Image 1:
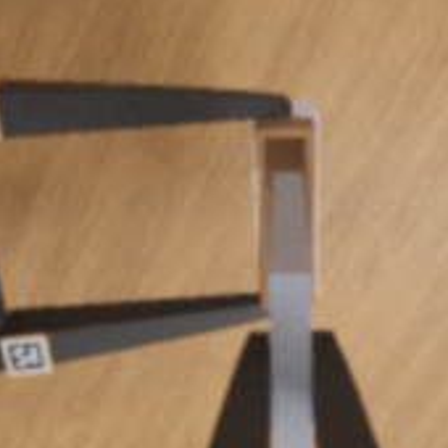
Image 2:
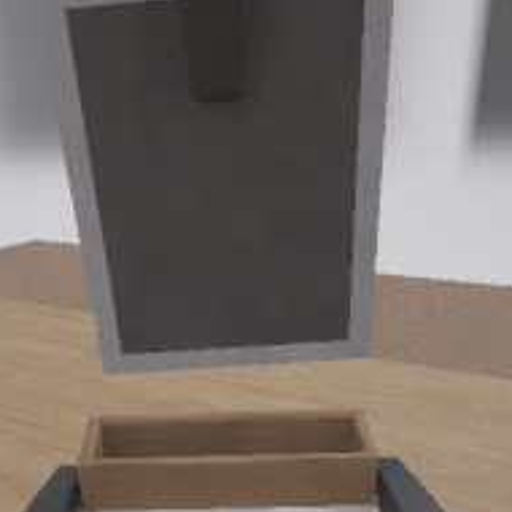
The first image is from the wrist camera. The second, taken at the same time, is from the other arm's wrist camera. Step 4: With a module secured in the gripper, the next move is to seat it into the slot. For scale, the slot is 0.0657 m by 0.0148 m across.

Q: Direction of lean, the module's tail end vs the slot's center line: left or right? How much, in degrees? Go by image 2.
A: left, 2°
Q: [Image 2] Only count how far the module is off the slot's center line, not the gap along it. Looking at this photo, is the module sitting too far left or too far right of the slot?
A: It's sitting too far right.
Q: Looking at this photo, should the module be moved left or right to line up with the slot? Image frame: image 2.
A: It should be moved left.
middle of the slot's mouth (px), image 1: x=287, y=224
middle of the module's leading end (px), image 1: x=289, y=256
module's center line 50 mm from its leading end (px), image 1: x=290, y=327
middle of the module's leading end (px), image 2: x=234, y=355
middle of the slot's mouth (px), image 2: x=225, y=435
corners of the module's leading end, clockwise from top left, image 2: x=109, y=353, x=362, y=337, x=369, y=358, x=104, y=374
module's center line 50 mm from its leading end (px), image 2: x=221, y=133
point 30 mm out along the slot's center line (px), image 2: x=221, y=329
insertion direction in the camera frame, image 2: [0.05, 0.83, 0.56]
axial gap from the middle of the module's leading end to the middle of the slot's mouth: 22.6 mm
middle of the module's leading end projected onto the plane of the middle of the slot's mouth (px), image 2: x=236, y=433
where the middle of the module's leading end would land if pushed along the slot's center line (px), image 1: x=288, y=230
